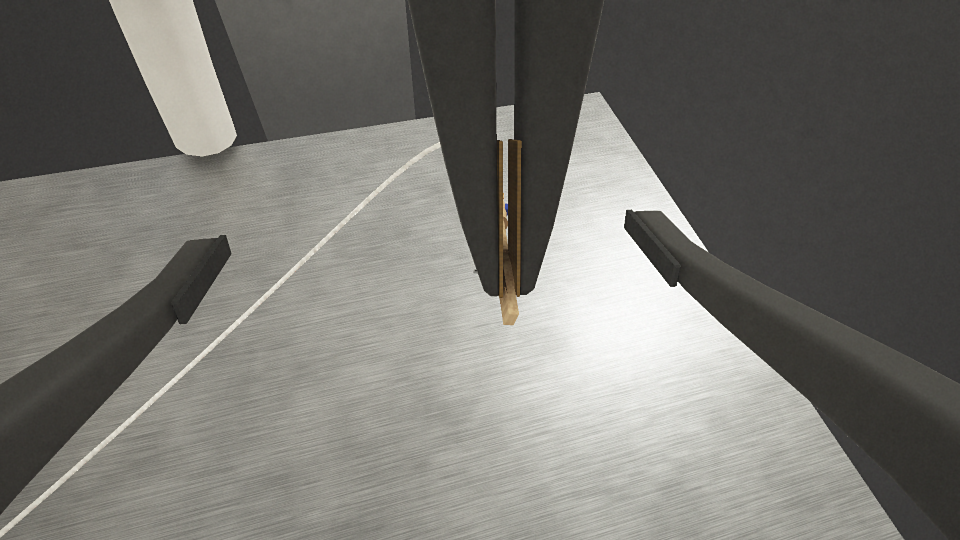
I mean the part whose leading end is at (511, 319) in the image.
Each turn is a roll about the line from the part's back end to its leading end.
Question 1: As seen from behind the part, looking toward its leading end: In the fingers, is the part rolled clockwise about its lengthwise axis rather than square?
No
